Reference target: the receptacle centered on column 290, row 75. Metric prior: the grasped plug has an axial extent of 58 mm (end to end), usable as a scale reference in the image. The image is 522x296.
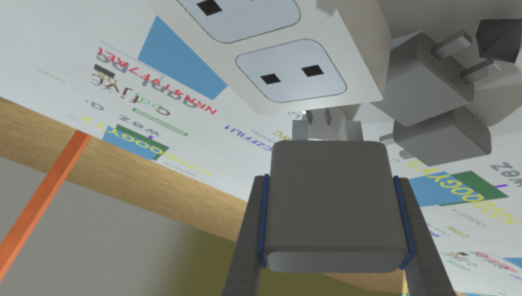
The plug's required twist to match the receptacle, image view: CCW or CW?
CCW
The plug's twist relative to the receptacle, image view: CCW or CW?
CW
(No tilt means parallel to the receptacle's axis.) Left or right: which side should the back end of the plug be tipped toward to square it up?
Left
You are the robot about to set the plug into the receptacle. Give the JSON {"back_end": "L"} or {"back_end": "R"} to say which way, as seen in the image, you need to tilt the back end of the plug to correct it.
{"back_end": "L"}
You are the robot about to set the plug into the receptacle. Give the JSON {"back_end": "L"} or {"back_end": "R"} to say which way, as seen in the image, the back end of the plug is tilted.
{"back_end": "R"}
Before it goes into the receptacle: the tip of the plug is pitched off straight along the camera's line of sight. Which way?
Away from the lens
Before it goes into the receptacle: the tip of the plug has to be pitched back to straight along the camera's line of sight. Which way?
Toward the lens
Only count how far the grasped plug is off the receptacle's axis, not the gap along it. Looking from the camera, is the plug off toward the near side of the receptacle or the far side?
Far side
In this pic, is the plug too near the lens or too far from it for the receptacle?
Too far
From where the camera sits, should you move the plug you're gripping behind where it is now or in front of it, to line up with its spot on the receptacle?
In front
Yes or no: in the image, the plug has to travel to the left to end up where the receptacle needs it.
Yes
